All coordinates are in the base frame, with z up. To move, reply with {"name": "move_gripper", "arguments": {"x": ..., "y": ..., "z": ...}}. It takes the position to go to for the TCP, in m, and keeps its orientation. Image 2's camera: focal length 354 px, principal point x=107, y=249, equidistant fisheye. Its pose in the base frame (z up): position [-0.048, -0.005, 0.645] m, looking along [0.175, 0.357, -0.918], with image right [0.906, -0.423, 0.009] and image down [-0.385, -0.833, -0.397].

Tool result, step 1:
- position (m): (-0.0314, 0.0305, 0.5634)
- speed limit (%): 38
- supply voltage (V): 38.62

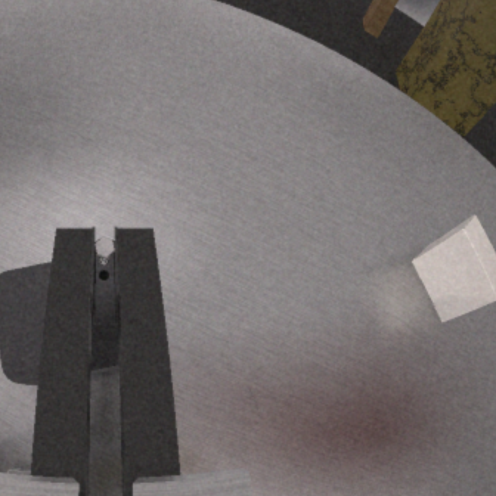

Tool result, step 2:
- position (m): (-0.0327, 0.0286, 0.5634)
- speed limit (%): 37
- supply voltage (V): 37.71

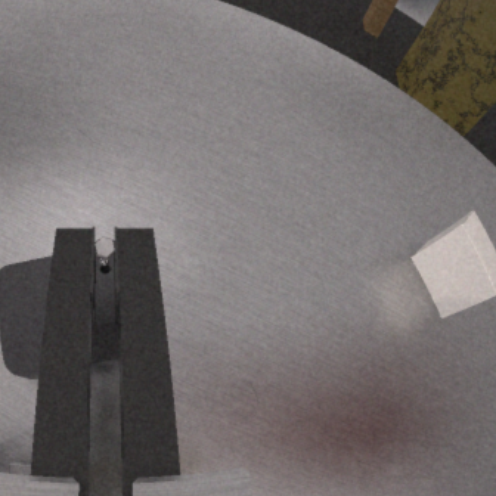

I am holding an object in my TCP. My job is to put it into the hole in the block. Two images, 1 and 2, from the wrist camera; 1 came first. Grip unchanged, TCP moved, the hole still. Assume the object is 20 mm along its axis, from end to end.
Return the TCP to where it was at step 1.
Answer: {"name": "move_gripper", "arguments": {"x": -0.0314, "y": 0.0305, "z": 0.5634}}

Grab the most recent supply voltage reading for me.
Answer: 37.71 V
